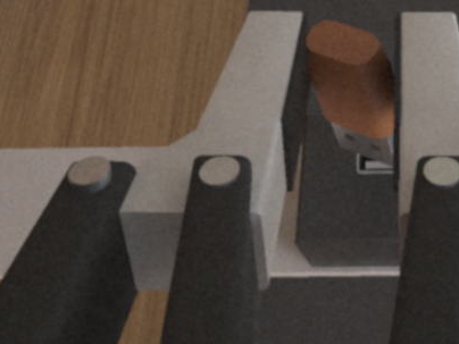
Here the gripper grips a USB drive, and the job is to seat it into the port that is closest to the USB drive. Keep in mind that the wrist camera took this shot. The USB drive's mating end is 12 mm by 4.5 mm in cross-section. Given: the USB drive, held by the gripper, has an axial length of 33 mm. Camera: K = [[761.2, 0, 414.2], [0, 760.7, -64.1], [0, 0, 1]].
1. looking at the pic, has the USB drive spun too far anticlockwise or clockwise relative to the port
clockwise
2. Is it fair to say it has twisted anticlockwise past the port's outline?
No
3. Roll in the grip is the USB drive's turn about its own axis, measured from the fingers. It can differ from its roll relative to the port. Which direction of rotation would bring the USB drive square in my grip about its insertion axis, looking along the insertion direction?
Counterclockwise
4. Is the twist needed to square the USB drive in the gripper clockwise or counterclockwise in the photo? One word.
counterclockwise
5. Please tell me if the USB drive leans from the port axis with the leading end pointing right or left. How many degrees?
Right, 2°
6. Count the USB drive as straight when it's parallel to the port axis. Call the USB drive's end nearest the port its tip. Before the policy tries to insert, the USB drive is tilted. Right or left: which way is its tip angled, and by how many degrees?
Right, 2 degrees
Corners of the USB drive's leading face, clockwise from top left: (350, 126), (406, 148), (396, 169), (339, 146)
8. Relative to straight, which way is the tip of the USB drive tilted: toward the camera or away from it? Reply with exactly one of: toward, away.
toward
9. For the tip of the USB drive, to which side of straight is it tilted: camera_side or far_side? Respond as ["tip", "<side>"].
["tip", "camera_side"]
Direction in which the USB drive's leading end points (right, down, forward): [0.11, 0.70, 0.71]
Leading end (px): (372, 147)
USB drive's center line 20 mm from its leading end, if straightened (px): (363, 108)
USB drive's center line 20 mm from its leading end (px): (355, 87)
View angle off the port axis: 17°
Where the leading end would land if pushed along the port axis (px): (377, 167)
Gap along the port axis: 12 mm
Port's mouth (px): (389, 158)
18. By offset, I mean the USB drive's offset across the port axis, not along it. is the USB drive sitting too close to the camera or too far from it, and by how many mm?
too close to the camera, 1 mm
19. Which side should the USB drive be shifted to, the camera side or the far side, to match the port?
The far side, 1 mm.
